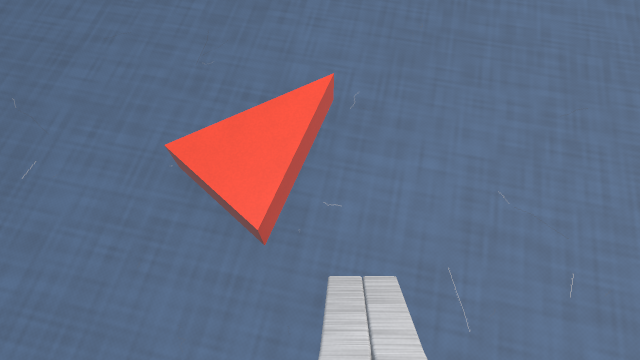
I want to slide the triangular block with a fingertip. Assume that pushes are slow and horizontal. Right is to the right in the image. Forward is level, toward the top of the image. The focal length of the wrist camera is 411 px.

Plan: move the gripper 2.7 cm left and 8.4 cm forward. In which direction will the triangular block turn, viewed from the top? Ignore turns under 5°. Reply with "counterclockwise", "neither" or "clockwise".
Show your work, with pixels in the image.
The push goes from (361, 308) to (279, 80).
In the image, it goes mostly up.
The center of mass is at (257, 156). Projected to the push's height, it's at (256, 151).
The push's line passes right of the center of mass.
Pushing up, right of the center of mass, turns it counterclockwise.
Answer: counterclockwise
